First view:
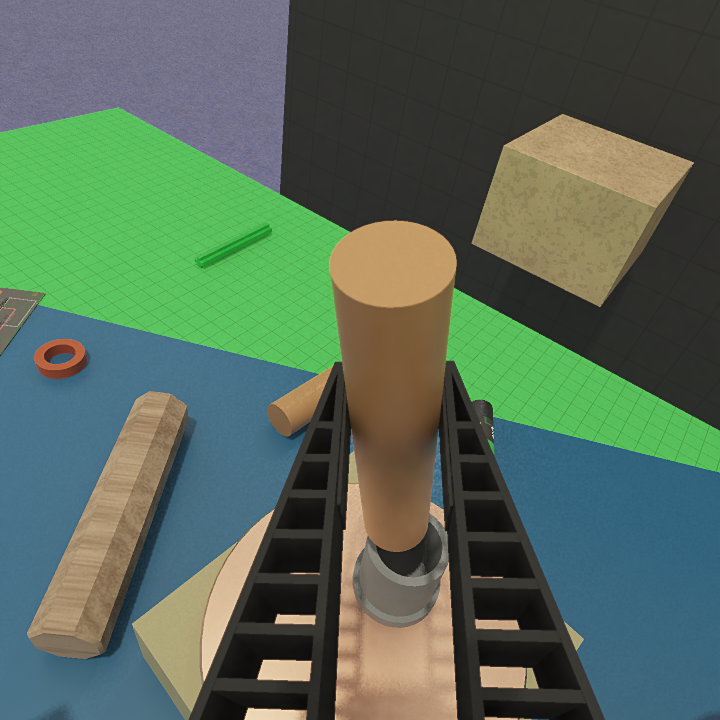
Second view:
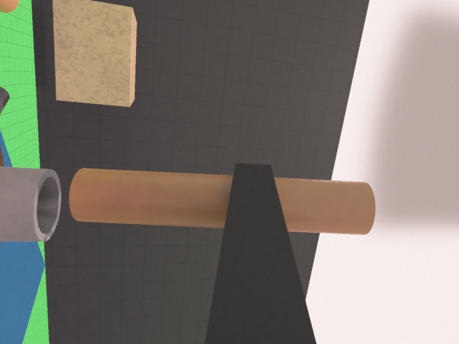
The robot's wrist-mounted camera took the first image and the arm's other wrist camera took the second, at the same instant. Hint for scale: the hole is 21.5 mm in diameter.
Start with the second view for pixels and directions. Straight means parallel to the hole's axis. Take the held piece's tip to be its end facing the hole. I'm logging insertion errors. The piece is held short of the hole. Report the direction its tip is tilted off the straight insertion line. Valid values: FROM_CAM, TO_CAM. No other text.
FROM_CAM
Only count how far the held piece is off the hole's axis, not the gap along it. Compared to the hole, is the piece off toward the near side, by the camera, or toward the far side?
Toward the near side, 4 mm.
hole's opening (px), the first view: (409, 543)
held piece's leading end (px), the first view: (396, 519)
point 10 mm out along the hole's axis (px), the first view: (414, 529)
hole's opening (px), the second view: (48, 205)
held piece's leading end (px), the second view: (82, 194)
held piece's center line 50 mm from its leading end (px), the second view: (217, 201)
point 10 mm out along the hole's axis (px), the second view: (77, 206)
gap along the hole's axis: 13 mm
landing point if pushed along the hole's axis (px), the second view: (45, 193)
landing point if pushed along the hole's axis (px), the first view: (390, 538)
